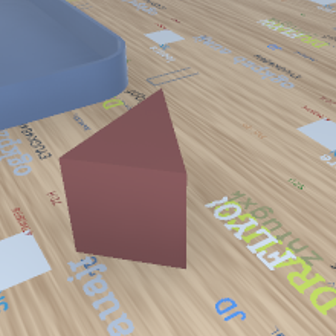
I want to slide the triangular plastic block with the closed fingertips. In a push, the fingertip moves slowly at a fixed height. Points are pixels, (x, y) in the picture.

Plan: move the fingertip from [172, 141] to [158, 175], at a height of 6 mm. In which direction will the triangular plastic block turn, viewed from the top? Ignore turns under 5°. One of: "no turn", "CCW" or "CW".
no turn
